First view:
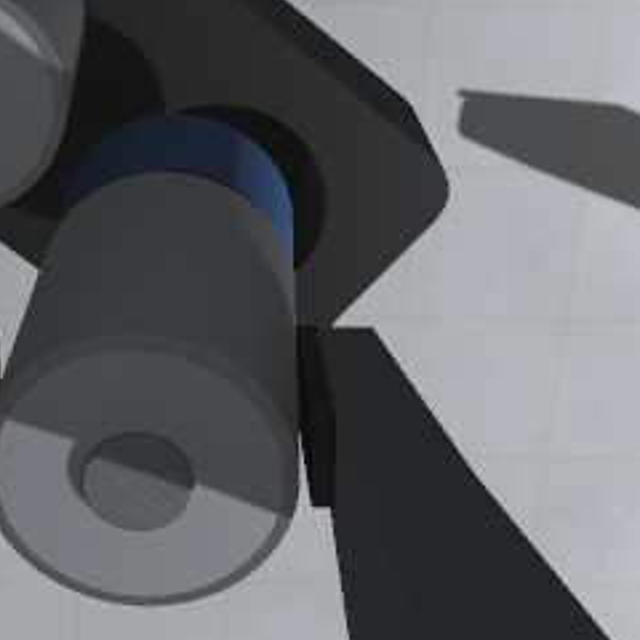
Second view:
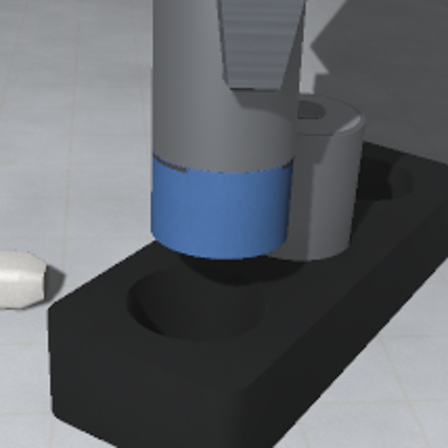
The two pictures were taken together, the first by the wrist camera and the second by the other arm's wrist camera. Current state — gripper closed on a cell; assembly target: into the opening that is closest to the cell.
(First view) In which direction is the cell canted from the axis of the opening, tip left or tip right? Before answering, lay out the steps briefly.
Tip at [178, 219]
50 mm back along its center line: [147, 416]
If it were straight, that would be at [182, 415]
The difference has a component of 34.5 px left
At about 9.12 px/mm, that's 34.5 / 9.12 = 3.8 mm
Its rear end leans asin(3.8 / 50) = 4° that way, so its tip points right
Answer: Right

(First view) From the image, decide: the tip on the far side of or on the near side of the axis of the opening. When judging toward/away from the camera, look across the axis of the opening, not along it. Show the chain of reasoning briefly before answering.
The first view: tip at [178, 219], opening at [217, 206]
The second view: tip at [219, 231], opening at [197, 301]
Let g be the gap along the axis, d the offset away from the first view's camera, and s the offset to the right in the first view
s ≈ -5.9 mm
In the first view it looks 1.3 mm out along the axis: 0.42 g + 0.91 d + 0.03 s = 1.3
In the second view it looks 17.1 mm out along the axis: 0.85 g - 0.1 d - 0.51 s = 17.1
Solving: g = 15.9 mm, d = -5.7 mm
Answer: Near side

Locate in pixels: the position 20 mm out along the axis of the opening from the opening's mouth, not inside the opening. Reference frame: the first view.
[222, 265]

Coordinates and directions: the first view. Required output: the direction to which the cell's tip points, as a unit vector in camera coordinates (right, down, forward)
[0.06, -0.33, 0.94]

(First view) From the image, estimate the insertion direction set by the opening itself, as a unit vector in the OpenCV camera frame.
[-0.01, -0.33, 0.94]

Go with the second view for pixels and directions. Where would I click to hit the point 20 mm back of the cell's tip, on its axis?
[223, 152]

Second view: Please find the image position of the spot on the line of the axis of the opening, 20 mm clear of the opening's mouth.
[200, 228]

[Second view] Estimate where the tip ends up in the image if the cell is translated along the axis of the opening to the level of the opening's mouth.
[216, 287]

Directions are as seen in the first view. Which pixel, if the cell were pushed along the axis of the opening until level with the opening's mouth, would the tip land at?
[177, 175]

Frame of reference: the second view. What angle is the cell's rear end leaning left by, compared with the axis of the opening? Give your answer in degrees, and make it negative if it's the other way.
1

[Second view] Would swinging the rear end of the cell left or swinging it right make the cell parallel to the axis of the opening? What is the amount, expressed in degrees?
Right, 1°
